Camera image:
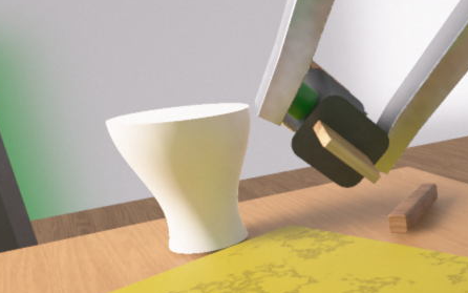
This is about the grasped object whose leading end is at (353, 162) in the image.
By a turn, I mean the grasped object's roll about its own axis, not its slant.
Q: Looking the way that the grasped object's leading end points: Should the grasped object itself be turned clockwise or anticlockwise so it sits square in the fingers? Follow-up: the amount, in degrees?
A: Clockwise, 13°
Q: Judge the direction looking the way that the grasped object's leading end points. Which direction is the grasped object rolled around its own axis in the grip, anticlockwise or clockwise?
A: Anticlockwise
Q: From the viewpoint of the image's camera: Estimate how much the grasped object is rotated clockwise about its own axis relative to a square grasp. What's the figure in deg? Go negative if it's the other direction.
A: 13
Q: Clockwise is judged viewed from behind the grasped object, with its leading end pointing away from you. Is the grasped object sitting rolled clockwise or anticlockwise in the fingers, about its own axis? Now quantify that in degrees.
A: Anticlockwise, 13°
